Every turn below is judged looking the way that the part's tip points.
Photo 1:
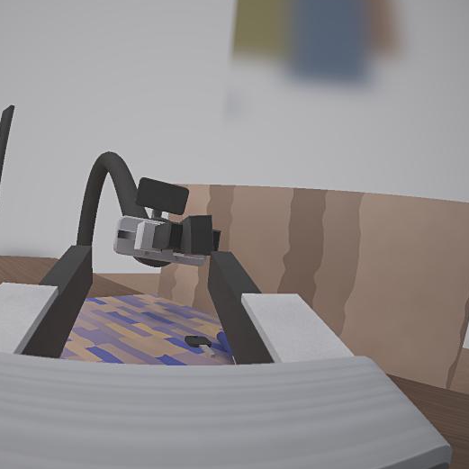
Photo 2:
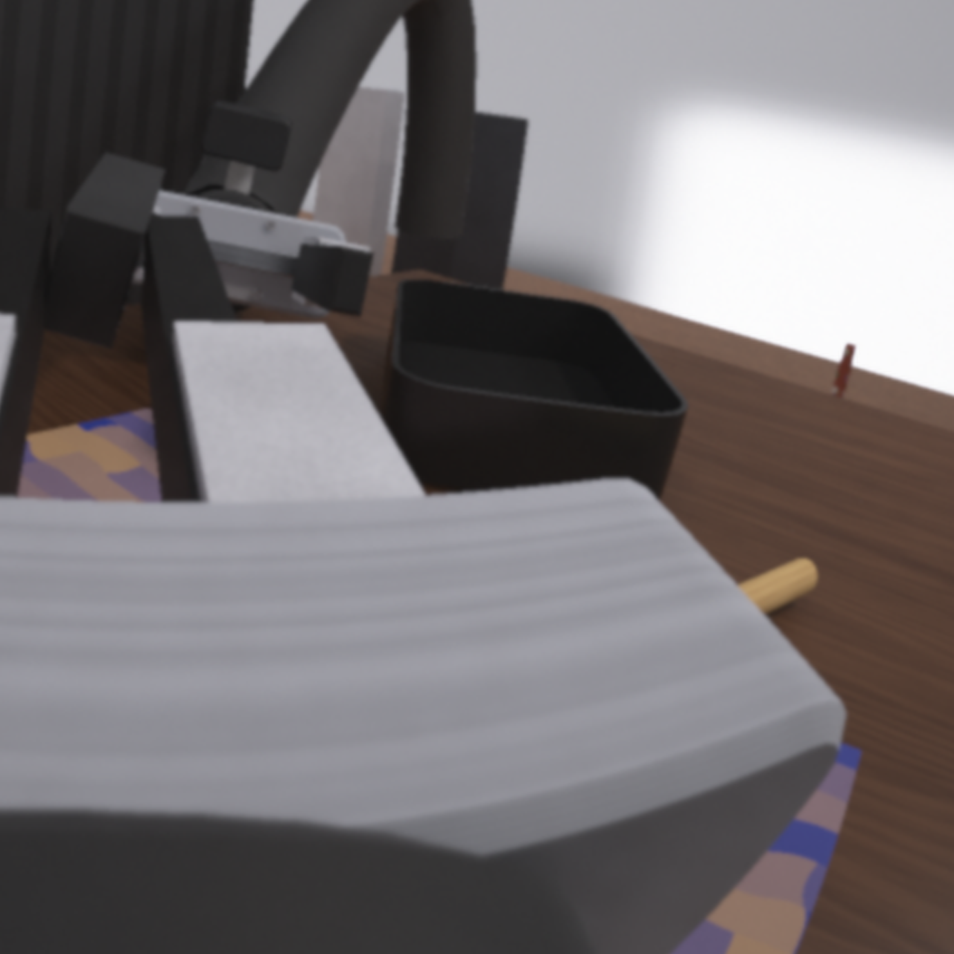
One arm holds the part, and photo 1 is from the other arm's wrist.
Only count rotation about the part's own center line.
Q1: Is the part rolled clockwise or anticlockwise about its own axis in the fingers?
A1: Clockwise

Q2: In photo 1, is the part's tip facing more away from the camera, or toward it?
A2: Toward

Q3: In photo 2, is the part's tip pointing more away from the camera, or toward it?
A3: Away
